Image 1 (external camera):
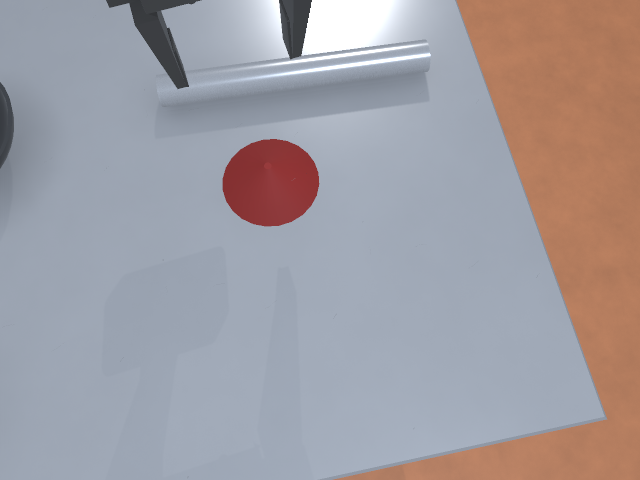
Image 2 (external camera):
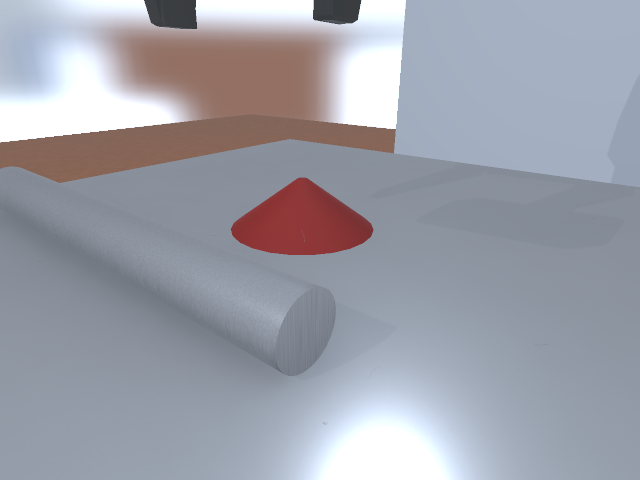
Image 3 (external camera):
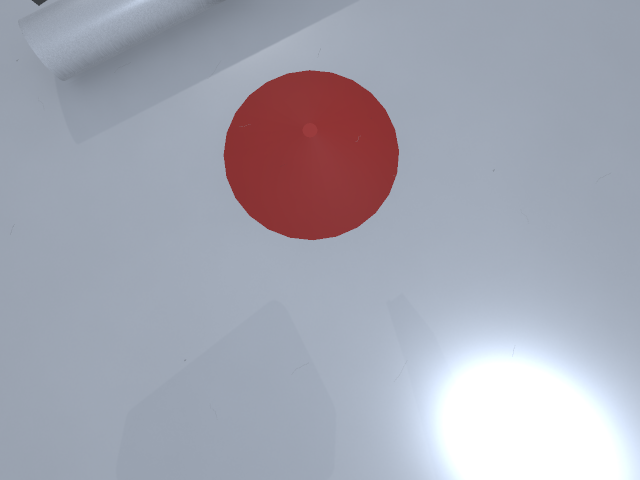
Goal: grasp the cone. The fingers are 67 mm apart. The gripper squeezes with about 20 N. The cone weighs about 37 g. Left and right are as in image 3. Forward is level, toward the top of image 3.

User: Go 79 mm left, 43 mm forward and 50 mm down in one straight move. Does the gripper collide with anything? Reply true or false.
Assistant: false
